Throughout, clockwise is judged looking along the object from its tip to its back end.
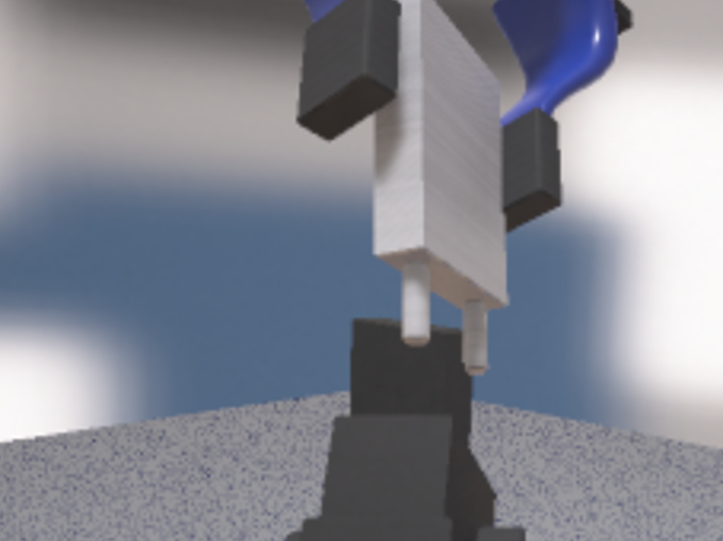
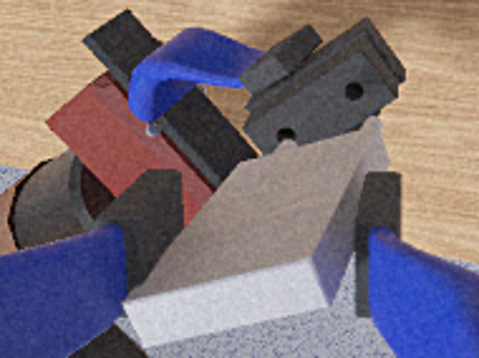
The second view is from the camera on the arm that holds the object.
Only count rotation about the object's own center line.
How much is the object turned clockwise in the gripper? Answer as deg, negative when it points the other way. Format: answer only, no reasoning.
+20
